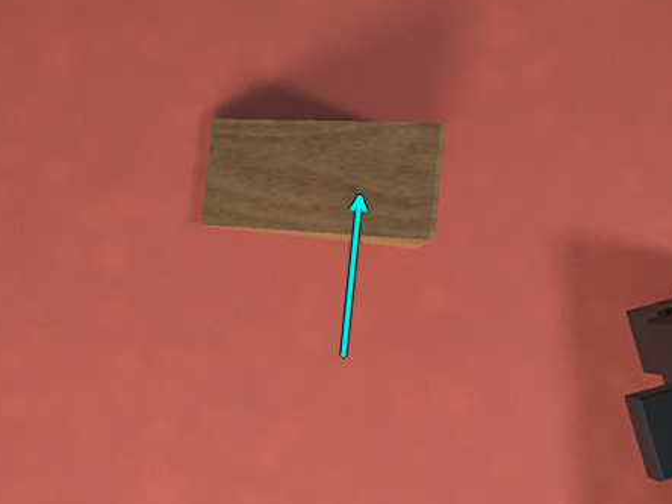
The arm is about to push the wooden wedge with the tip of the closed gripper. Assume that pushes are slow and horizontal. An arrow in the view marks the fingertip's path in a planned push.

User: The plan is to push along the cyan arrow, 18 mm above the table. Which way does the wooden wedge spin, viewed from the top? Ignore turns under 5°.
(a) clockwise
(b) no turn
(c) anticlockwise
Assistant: c
